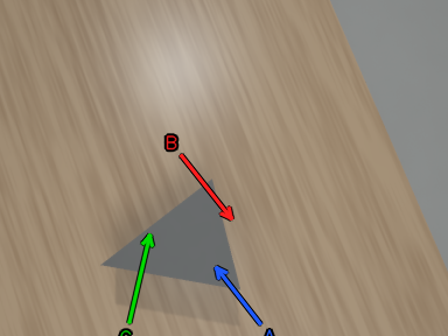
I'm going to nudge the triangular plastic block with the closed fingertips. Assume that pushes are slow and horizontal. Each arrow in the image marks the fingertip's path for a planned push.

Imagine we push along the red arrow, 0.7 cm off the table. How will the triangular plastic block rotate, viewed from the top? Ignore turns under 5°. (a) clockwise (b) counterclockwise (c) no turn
a

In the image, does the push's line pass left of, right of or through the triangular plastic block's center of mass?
Right of it

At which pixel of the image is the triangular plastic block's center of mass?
(185, 245)

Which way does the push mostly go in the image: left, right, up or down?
down

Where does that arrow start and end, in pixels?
From (181, 155) to (231, 218)
